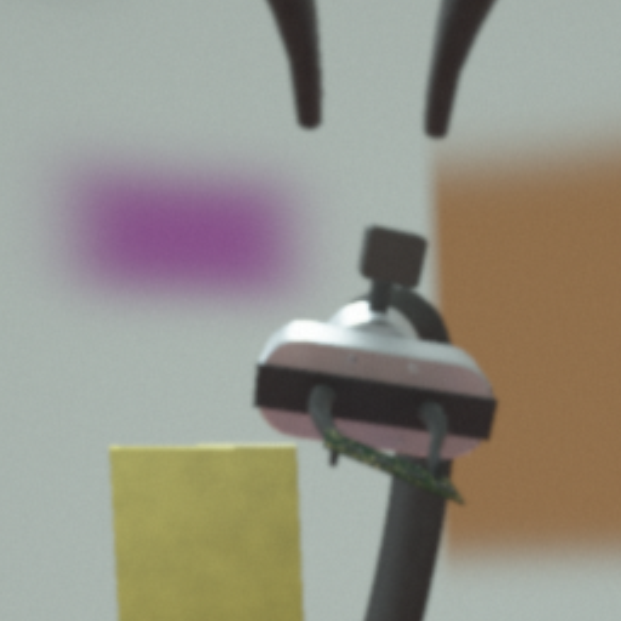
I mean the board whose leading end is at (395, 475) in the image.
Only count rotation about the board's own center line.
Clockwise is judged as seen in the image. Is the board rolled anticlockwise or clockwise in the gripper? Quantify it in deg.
Clockwise, 15°
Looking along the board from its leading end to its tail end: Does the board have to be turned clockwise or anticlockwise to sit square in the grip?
Anticlockwise
